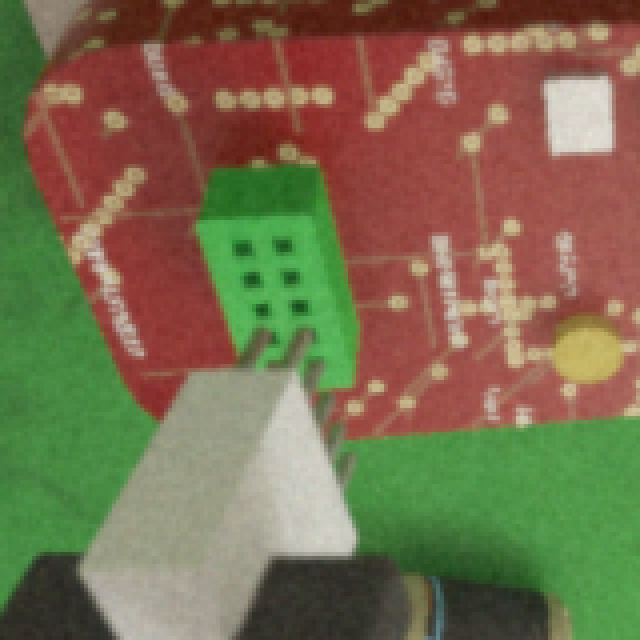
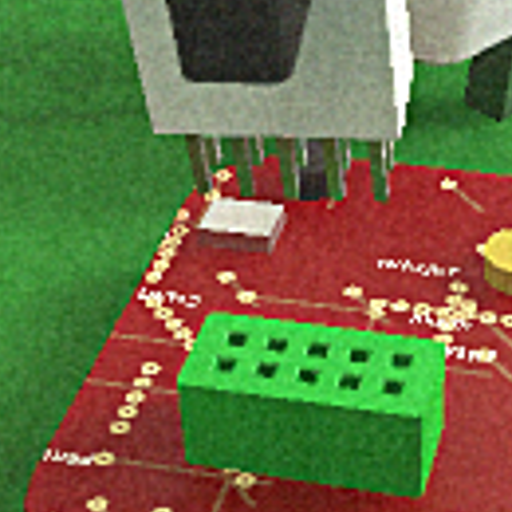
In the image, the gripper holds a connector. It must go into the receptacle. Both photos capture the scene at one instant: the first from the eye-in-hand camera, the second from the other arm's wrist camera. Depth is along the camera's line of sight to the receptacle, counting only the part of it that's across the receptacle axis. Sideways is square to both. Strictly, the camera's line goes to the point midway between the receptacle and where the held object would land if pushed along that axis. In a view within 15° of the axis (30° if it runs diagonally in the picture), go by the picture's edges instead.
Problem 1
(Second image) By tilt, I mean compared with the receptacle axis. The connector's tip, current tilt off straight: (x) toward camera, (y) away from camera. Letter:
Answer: y

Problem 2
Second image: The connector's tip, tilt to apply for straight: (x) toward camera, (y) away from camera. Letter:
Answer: x

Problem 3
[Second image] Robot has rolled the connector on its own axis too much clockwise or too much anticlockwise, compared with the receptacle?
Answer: anticlockwise

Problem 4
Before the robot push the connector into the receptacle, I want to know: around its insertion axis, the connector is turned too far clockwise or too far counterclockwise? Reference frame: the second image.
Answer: Too far counterclockwise

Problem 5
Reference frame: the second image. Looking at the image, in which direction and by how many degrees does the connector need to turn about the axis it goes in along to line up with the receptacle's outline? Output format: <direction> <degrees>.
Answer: clockwise 4

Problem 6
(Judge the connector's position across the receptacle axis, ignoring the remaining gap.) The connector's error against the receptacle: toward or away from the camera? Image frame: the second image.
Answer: Away

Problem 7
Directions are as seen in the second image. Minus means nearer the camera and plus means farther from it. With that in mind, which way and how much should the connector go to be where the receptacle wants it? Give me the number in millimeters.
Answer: -4.5 mm

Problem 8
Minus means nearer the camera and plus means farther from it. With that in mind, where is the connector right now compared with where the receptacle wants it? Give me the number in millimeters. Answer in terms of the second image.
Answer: +4.5 mm

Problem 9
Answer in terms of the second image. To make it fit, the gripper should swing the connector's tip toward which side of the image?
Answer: Left
